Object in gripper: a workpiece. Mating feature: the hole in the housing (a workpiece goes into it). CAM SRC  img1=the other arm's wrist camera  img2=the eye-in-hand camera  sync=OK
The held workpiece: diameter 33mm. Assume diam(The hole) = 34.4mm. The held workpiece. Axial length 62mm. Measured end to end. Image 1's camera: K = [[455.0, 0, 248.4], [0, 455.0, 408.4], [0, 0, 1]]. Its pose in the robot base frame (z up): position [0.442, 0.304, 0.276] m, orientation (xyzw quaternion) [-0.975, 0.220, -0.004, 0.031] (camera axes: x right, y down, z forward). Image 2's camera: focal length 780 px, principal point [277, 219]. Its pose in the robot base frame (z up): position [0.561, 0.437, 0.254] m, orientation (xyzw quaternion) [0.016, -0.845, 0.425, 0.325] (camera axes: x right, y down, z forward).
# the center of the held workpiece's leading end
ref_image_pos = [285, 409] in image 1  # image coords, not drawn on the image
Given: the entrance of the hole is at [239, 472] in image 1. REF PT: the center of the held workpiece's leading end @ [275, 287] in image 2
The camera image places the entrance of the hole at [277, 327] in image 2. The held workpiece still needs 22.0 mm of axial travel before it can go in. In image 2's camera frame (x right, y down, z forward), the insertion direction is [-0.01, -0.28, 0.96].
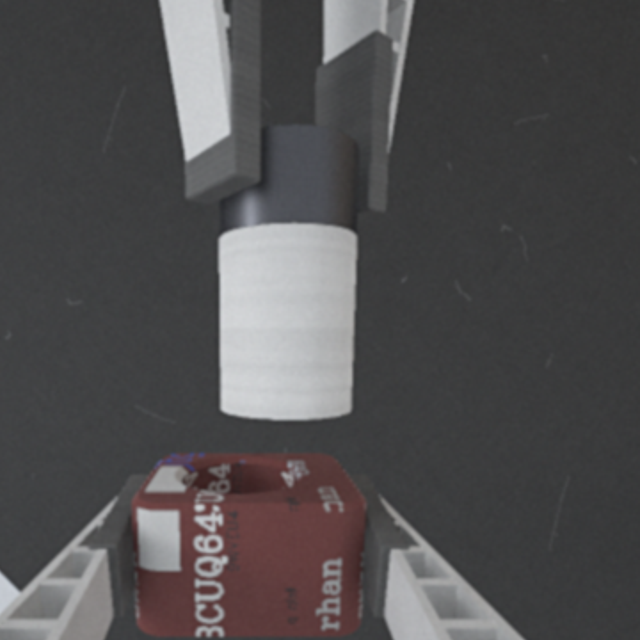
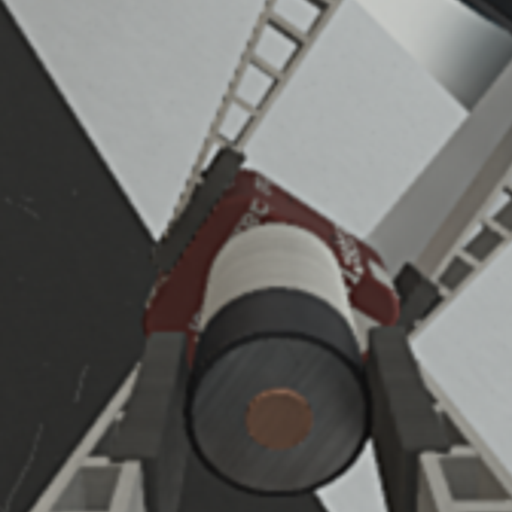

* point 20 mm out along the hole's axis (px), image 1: [238, 406]
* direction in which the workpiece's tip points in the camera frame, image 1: [0.00, 0.99, 0.15]
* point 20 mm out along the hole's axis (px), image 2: [278, 359]
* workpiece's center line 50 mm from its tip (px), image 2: [278, 385]
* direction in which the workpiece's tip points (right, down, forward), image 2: [-0.01, -0.28, 0.96]
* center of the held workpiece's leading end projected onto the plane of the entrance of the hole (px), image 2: [274, 257]
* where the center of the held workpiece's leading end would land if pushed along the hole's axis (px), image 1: [284, 490]
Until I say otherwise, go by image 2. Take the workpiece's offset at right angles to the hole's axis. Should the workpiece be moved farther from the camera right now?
Yes
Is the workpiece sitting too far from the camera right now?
No
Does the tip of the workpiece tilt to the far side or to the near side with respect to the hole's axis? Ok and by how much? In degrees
0.0°
